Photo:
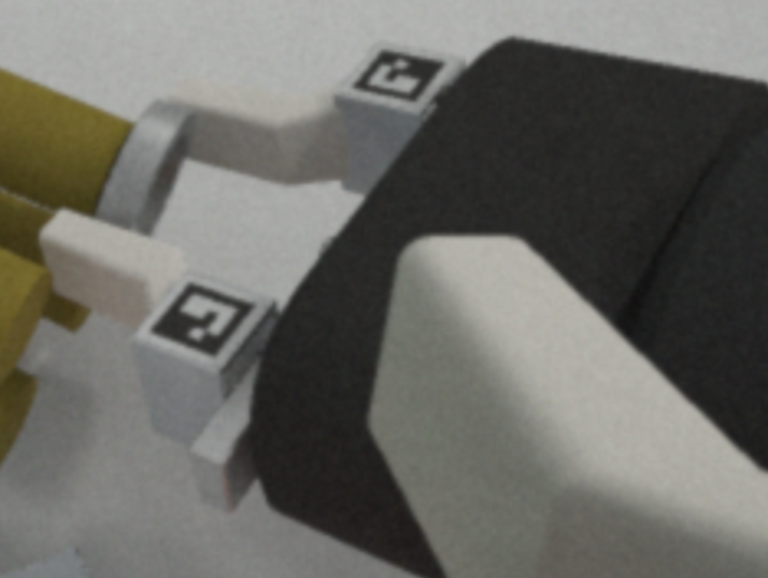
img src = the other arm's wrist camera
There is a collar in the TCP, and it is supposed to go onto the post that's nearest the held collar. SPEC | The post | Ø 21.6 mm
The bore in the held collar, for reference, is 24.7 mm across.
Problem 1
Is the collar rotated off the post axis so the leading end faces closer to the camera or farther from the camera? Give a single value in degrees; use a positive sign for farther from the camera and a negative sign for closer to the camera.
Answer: 0

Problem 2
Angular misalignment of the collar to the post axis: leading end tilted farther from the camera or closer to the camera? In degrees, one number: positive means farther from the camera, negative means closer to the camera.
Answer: 0

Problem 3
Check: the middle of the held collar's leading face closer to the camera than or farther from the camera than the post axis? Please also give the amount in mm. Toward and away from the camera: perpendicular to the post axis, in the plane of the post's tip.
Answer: Can't tell exactly from this view: somewhere between 7 mm closer and 8 mm farther. I'd look again from closer, or from another side.

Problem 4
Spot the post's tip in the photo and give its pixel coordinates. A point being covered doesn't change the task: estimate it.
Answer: (115, 177)

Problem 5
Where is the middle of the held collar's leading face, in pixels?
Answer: (124, 180)

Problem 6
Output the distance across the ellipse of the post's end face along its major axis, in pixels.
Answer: 114

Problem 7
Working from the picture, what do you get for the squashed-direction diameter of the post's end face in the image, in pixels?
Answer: 20

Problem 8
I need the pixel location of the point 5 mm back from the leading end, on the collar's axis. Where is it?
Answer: (148, 191)

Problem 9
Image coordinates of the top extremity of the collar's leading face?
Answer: (159, 99)

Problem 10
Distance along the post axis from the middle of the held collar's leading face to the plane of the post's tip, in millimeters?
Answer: 2 mm

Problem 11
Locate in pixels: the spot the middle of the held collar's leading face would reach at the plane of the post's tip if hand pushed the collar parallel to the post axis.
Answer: (116, 177)
